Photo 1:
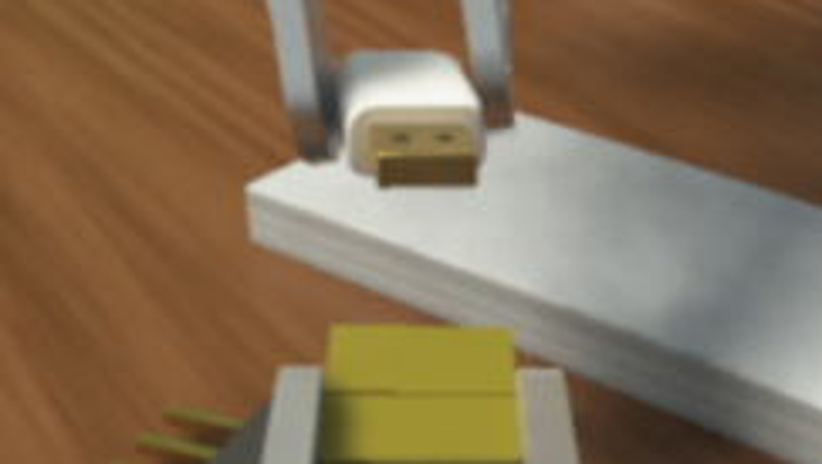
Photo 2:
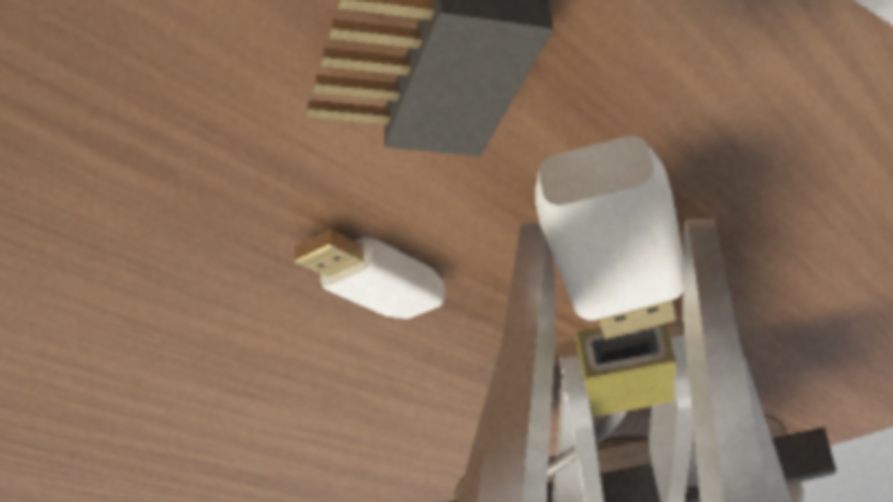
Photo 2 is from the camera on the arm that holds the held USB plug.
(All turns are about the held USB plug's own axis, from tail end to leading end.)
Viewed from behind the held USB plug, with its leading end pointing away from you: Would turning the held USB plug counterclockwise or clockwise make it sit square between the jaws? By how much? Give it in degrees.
11° clockwise
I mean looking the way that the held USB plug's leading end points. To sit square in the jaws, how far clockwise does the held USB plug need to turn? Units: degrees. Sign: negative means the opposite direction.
+11
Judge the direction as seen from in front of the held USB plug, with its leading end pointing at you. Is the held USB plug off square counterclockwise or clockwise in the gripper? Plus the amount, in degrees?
11° clockwise
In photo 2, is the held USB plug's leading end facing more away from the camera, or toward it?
away
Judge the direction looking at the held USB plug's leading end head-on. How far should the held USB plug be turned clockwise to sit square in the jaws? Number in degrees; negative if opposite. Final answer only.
-11
